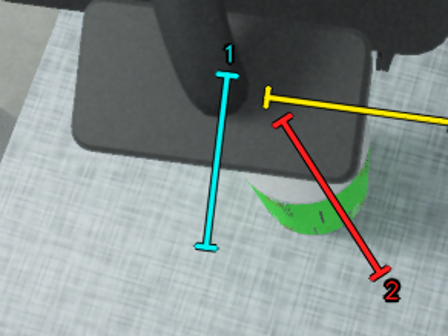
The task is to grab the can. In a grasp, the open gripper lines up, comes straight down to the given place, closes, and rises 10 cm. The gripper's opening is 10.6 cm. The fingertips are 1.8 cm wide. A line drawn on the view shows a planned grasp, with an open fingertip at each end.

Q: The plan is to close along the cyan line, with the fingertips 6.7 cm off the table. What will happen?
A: The fingers miss it, and close on air.
